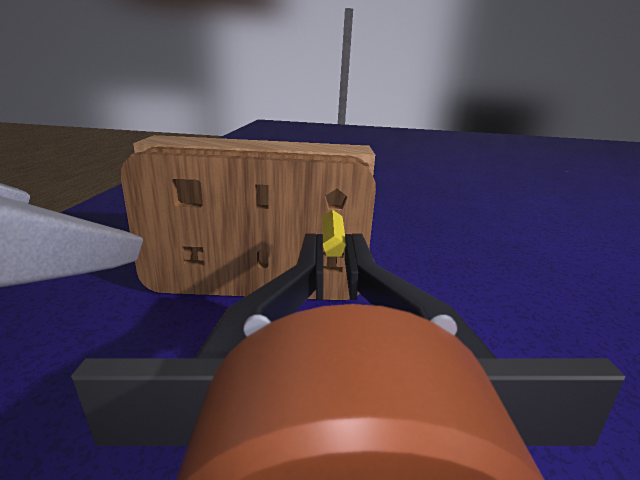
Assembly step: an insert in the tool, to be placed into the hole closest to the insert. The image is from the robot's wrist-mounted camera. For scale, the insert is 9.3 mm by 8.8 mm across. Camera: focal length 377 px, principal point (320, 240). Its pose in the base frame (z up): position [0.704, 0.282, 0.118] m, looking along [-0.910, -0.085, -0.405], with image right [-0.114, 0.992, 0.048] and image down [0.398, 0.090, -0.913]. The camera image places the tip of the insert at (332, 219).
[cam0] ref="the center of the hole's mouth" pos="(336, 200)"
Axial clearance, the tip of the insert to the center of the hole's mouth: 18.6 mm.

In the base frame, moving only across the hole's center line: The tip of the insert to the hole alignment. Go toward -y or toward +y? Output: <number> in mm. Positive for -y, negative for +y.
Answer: -2.2
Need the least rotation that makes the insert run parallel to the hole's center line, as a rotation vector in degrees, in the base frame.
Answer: [0, -1, 0]
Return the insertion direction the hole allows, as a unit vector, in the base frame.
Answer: [-0.99, -0.11, 0.00]
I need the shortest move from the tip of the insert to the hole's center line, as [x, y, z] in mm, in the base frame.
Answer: [-0.3, 2.2, 3.4]
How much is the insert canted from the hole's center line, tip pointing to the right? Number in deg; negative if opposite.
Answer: 0
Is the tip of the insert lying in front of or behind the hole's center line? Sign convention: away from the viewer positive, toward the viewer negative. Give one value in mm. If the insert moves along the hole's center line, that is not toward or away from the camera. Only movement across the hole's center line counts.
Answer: 3.0
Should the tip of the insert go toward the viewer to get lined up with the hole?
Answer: yes
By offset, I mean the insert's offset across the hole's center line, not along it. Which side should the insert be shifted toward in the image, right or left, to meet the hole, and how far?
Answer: Right, 2.7 mm
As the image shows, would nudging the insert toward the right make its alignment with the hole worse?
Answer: No
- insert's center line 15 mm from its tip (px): (333, 232)
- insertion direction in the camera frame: [0.00, -0.41, 0.91]
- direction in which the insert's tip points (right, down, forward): [0.01, -0.42, 0.91]
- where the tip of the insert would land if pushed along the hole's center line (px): (331, 206)
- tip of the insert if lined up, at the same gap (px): (337, 212)
